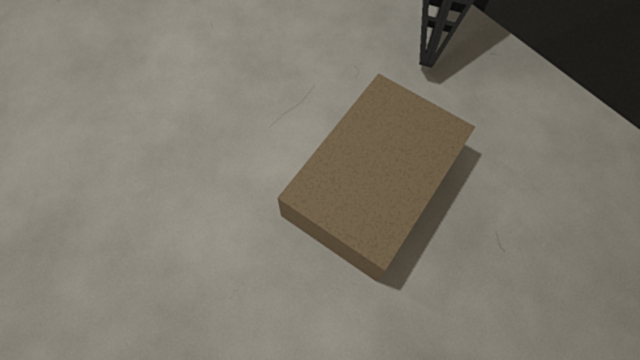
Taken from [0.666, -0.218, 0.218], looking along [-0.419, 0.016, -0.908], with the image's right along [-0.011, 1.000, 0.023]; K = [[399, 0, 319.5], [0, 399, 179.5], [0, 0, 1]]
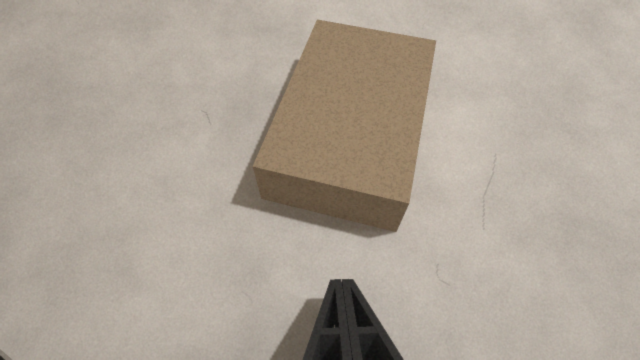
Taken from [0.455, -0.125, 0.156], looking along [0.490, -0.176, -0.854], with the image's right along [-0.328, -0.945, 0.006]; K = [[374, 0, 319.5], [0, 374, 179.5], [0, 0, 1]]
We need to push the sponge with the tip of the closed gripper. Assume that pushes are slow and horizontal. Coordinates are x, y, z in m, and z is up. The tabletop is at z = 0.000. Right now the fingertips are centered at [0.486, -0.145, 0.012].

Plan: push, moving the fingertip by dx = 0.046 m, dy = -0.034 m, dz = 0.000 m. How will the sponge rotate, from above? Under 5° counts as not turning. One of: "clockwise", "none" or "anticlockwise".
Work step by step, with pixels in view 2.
The push goes from [341, 297] to [375, 176].
In view 2, it goes mostly up.
The center of mass is at [353, 115].
The push's line passes right of the center of mass.
Pushing up, right of the center of mass, turns it counterclockwise.
Answer: anticlockwise
